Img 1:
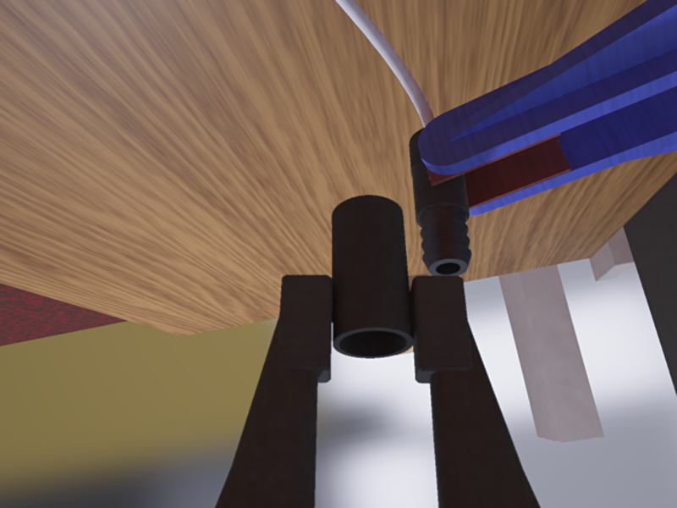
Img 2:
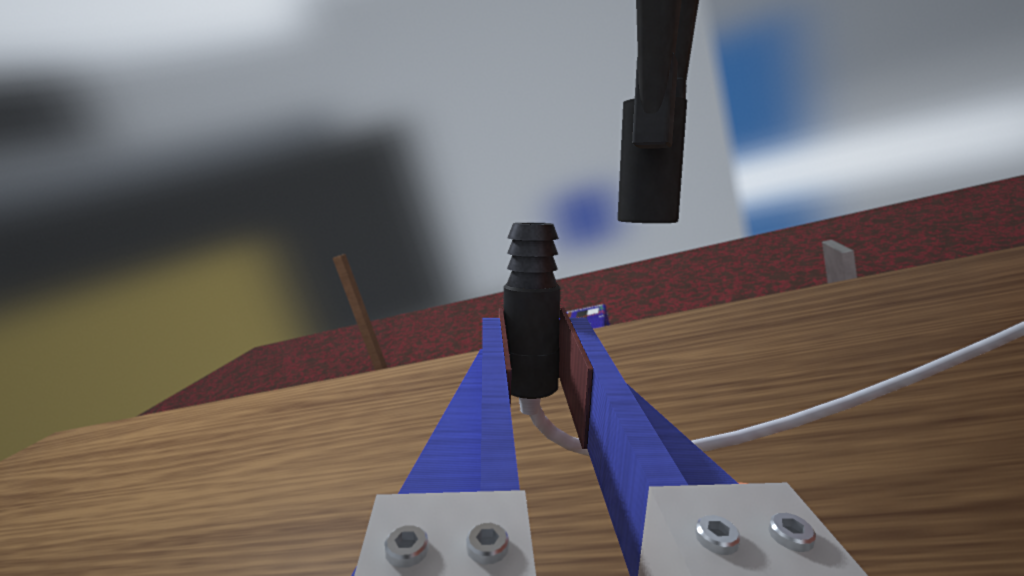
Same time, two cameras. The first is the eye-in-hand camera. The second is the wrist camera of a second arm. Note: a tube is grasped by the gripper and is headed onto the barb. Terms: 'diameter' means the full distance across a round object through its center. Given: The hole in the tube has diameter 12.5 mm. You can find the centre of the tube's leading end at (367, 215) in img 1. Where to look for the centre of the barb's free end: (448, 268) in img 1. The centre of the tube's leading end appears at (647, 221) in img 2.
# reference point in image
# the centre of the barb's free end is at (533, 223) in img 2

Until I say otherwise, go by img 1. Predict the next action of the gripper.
Shift the tube 17 mm to the right and 26 mm away from the viewer. Then slide it straight on.
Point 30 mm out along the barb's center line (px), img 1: (461, 390)
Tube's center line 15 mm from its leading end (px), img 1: (370, 279)
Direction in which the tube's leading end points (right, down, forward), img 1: [-0.01, -0.86, 0.51]
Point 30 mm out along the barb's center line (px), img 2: (535, 86)
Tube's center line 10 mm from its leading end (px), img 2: (649, 180)
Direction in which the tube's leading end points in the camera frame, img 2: [-0.01, 0.98, 0.20]
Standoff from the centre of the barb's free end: 0 mm
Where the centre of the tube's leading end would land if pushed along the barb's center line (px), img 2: (647, 222)
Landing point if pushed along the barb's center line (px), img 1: (367, 214)

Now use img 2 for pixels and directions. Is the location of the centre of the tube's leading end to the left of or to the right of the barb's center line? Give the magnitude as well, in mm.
27 mm right

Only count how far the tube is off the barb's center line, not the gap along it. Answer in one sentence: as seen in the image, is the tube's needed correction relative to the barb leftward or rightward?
Its needed correction is leftward.
